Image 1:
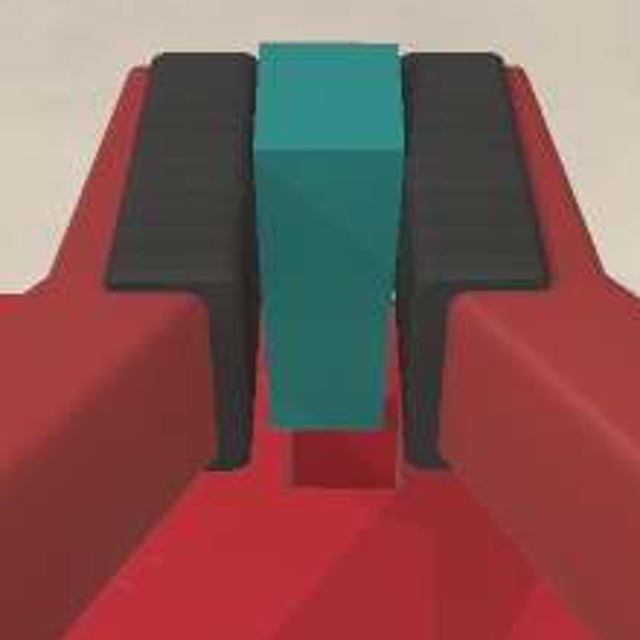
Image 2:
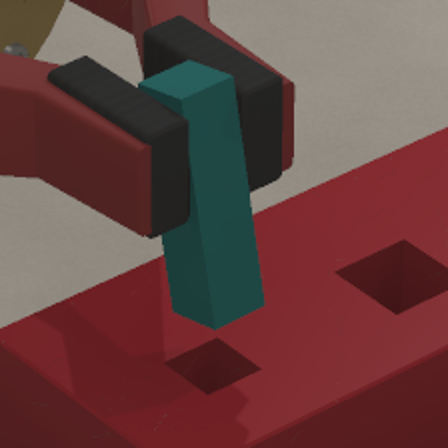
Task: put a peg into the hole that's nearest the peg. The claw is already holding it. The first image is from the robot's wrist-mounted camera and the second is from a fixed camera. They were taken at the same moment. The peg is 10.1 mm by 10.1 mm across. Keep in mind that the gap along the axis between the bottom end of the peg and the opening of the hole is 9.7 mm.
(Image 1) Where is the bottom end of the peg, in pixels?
(325, 377)
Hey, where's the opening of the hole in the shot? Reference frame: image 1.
(344, 439)
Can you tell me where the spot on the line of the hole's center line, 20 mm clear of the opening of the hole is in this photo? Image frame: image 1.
(346, 292)
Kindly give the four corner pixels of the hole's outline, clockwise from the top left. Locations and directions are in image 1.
(291, 393), (399, 395), (402, 489), (285, 487)
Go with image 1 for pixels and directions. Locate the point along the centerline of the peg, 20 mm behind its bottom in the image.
(327, 249)
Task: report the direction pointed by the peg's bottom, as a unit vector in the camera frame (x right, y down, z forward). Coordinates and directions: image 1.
[-0.02, 0.72, 0.70]
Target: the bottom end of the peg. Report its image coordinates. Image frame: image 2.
(219, 308)
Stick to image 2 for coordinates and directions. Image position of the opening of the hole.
(212, 366)
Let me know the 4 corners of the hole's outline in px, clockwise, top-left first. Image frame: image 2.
(163, 362), (217, 337), (262, 369), (207, 395)
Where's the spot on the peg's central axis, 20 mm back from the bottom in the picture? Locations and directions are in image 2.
(201, 191)
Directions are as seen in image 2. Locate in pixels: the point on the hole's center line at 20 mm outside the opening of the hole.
(212, 259)
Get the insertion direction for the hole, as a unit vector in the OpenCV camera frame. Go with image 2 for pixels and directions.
[-0.05, 0.75, 0.66]
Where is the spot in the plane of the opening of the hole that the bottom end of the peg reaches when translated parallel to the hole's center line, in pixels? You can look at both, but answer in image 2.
(218, 359)
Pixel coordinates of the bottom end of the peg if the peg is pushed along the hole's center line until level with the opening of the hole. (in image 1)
(325, 445)
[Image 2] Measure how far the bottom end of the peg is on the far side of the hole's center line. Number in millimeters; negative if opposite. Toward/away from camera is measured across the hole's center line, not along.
1.7
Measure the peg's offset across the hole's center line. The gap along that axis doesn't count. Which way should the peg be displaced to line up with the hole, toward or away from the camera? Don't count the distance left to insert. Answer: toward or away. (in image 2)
toward
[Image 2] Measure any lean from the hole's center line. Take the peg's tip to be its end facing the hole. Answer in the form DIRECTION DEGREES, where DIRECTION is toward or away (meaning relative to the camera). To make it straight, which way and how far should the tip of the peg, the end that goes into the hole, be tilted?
away 8.1
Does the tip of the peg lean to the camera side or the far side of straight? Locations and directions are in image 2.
It leans to the camera side, by 8.1°.
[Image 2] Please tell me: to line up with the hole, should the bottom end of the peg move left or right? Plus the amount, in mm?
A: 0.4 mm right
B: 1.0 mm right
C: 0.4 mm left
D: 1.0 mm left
D
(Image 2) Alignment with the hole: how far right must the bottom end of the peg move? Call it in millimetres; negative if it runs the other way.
-1.0
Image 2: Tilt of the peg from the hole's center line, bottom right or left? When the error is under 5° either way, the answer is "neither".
right
